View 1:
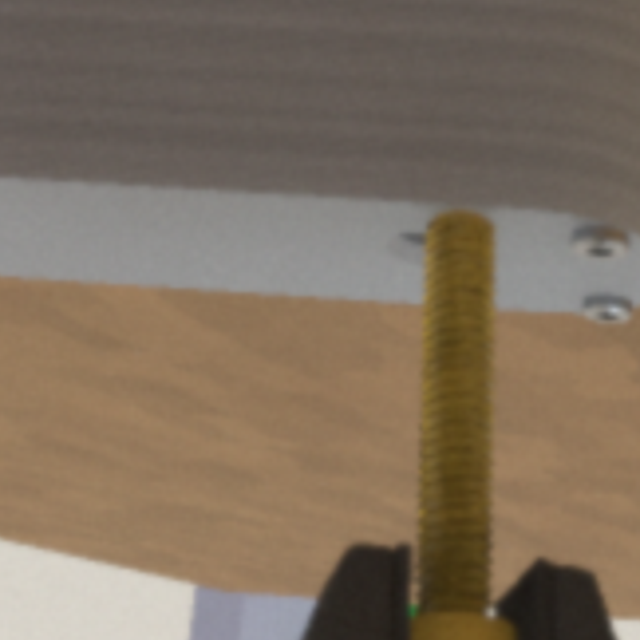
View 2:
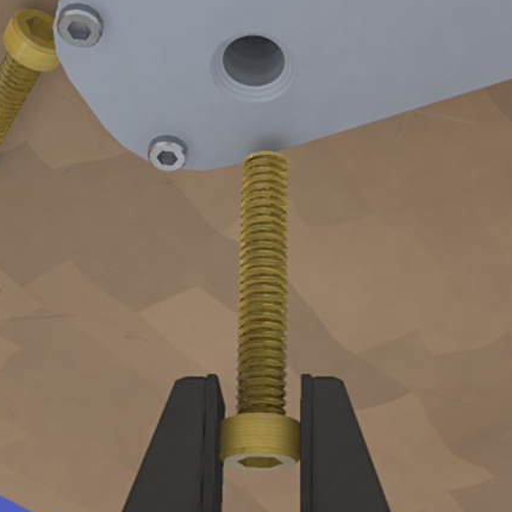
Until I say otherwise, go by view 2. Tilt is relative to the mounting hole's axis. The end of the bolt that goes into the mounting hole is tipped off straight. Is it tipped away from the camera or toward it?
toward

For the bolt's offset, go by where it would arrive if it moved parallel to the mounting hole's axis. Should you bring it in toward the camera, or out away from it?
In toward the camera

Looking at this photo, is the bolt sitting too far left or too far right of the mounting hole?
It's sitting too far right.
